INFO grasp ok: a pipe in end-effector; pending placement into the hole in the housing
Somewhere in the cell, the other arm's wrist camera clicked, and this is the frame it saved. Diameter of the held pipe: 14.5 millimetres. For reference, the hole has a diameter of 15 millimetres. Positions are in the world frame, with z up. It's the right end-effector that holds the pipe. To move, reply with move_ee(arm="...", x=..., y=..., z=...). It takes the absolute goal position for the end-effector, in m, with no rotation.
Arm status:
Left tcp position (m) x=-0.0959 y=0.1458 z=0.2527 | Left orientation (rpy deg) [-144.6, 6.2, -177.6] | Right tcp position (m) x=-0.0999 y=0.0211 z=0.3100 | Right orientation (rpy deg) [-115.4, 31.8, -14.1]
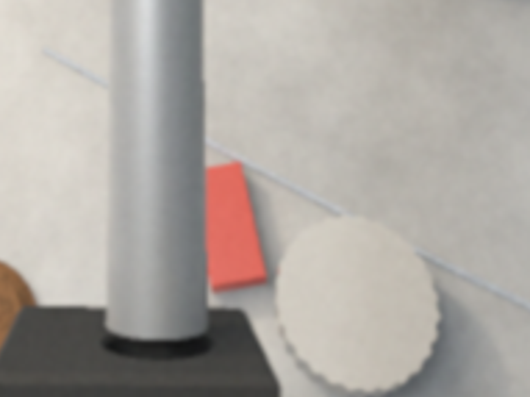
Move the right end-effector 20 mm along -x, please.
move_ee(arm="right", x=-0.1199, y=0.0211, z=0.3100)
